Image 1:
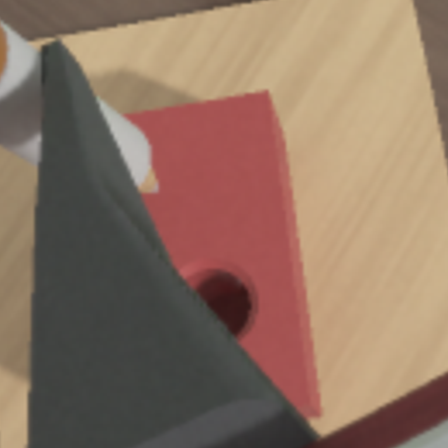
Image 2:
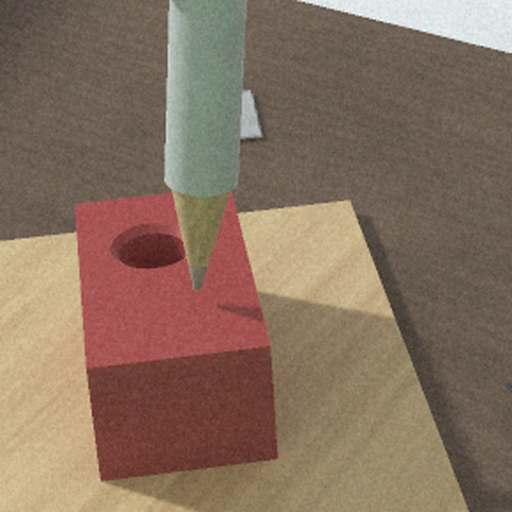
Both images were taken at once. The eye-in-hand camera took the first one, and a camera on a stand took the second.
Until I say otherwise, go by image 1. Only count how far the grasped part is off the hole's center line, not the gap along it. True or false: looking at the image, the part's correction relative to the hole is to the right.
True
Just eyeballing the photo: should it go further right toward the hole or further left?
It should go further right.
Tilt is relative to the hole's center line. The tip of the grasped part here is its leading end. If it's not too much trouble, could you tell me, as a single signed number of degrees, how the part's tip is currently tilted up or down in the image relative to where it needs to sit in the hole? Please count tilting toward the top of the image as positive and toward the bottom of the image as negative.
+4°
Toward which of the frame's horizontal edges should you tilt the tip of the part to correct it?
Toward the bottom edge
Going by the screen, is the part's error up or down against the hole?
The error is up on the screen.
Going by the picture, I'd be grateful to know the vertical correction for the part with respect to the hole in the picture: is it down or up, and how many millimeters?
Down, 27.3 mm
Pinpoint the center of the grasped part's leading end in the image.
[155, 189]
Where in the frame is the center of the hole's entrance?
[209, 305]
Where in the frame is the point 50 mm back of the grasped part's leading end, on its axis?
[72, 134]
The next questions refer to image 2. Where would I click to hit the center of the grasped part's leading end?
[197, 288]
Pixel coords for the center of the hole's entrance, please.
[152, 245]
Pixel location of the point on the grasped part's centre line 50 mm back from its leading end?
[204, 98]
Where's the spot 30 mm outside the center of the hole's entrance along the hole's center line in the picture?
[142, 143]
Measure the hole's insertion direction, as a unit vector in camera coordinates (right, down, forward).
[0.08, 0.90, 0.44]
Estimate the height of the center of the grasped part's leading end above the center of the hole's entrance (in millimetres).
3.8 mm
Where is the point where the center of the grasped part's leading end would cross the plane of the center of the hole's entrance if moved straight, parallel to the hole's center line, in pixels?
[198, 302]
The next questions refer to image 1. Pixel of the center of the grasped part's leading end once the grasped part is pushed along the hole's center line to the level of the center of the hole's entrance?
[158, 193]
